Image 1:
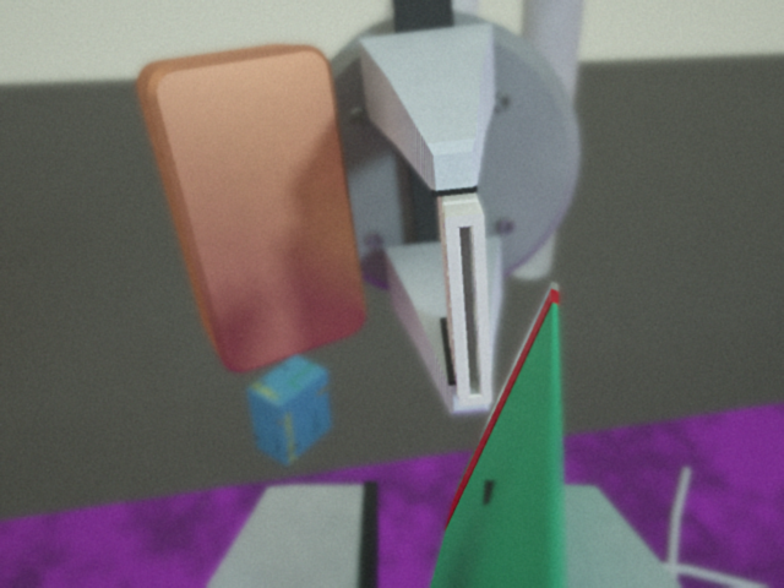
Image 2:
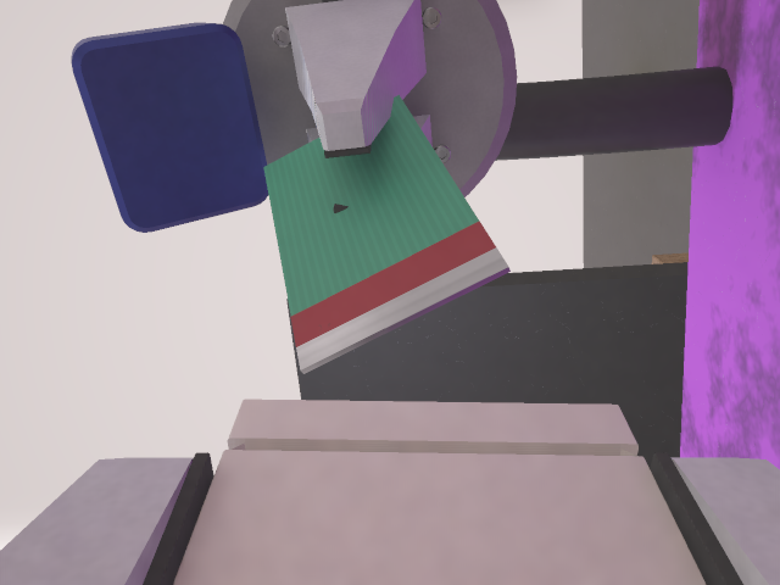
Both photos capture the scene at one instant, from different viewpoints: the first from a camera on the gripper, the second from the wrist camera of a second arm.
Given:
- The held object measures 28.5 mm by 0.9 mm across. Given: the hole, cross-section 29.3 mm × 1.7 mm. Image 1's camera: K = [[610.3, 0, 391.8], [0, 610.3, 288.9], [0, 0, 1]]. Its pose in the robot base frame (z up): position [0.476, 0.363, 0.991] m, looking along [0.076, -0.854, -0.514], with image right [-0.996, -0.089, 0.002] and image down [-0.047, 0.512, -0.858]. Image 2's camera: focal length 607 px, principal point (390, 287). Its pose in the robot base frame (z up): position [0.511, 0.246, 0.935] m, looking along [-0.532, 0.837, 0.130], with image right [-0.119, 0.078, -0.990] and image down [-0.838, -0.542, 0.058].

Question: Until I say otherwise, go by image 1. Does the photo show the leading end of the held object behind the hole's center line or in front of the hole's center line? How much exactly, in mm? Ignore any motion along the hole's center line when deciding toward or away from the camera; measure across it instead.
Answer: In front, 2 mm
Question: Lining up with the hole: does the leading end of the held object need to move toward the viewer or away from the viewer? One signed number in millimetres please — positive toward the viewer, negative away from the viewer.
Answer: -2
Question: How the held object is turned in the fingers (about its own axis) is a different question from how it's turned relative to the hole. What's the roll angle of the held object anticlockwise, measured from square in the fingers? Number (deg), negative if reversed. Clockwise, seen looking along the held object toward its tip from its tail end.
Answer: -20
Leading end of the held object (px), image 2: (404, 321)
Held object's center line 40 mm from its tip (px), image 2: (343, 164)
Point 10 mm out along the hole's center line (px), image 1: (478, 354)
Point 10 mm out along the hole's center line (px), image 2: (425, 362)
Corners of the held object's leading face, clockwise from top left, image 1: (550, 283), (557, 286), (464, 484), (458, 481)
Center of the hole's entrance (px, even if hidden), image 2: (428, 426)
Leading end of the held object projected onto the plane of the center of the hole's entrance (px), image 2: (403, 441)
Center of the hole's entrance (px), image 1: (470, 317)
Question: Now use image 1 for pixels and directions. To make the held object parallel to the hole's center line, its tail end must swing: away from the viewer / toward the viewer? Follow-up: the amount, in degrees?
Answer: Away, 17°
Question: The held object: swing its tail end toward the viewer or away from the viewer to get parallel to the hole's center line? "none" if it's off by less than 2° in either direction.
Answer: Away
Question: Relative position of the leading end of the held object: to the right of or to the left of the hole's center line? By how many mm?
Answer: Right, 2 mm
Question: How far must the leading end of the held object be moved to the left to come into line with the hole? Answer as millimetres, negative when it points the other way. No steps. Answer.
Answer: +2
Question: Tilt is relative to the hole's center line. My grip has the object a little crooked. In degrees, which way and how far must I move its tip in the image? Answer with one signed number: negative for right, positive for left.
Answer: 10°
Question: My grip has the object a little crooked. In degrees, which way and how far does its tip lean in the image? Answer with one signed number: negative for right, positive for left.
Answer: -10°
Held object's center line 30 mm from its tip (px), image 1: (474, 543)
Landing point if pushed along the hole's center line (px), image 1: (482, 303)
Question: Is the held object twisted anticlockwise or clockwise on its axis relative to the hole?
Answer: Clockwise
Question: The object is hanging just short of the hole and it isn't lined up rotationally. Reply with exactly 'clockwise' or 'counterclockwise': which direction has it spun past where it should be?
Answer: clockwise
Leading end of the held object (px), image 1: (505, 389)
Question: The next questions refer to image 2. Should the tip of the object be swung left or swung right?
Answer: It should be swung left.
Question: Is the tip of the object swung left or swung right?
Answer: It's swung right.
